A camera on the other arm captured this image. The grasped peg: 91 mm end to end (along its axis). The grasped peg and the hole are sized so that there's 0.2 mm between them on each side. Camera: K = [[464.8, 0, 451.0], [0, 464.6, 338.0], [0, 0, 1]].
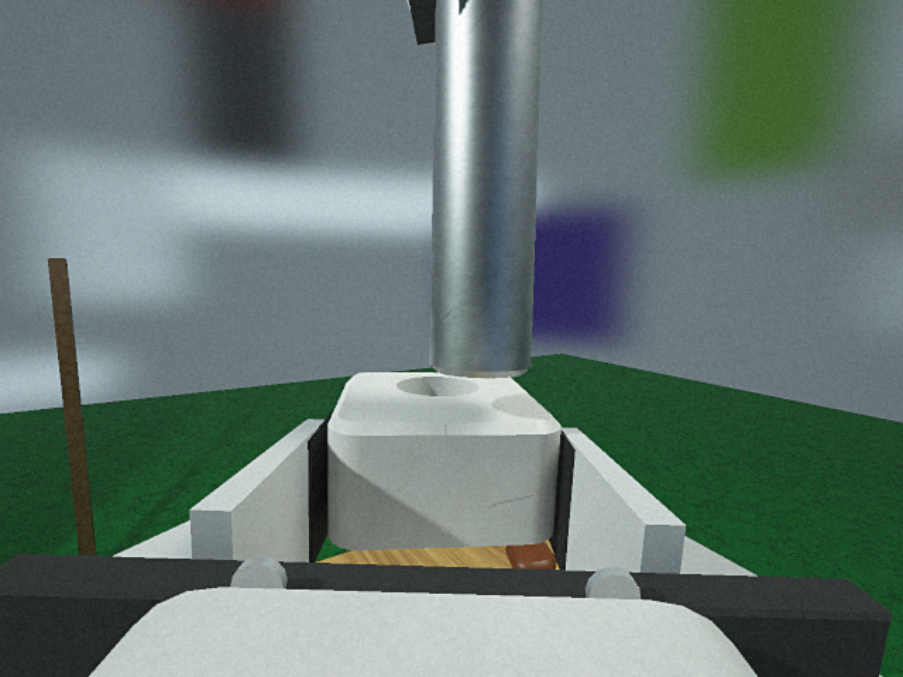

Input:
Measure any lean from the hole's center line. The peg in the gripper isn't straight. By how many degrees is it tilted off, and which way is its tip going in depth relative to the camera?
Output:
4°, tip toward the camera
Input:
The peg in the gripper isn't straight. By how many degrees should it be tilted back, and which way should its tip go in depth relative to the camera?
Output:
4°, tip away from the camera
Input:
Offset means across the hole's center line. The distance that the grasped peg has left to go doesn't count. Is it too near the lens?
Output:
Yes
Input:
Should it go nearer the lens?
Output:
No
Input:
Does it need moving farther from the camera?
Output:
Yes.
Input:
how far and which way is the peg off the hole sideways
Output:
8.3 mm right
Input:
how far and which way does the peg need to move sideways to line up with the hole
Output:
8.3 mm left
